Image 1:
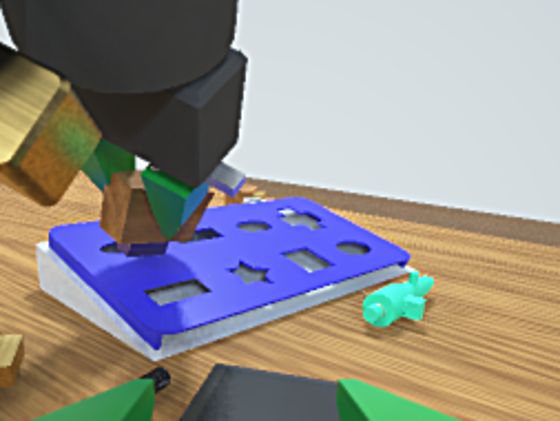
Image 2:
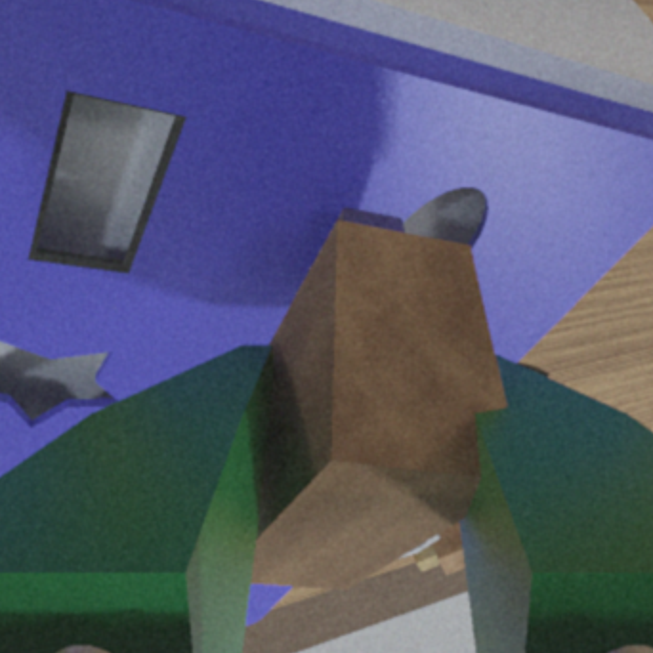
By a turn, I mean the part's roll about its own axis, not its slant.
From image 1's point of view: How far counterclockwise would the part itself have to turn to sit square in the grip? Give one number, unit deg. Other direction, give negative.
18.7
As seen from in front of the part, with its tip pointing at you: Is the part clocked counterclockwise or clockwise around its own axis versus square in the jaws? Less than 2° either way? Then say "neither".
Counterclockwise
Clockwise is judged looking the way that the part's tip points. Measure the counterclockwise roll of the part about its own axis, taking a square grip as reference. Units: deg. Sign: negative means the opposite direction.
-18.7
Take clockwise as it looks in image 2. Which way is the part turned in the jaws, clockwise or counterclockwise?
Clockwise
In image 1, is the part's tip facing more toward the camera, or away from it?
Away
